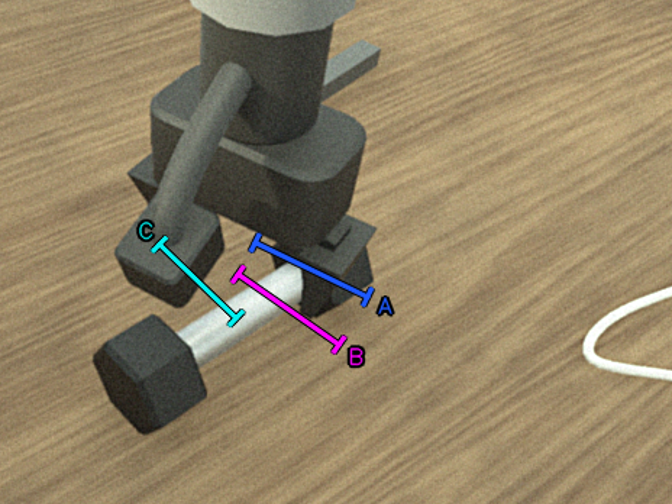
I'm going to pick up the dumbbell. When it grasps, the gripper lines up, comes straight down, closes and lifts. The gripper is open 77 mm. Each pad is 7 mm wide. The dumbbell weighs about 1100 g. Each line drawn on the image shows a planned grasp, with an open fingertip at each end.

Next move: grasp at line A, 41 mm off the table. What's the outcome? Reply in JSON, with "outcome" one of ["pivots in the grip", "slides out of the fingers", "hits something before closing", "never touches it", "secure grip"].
{"outcome": "slides out of the fingers"}
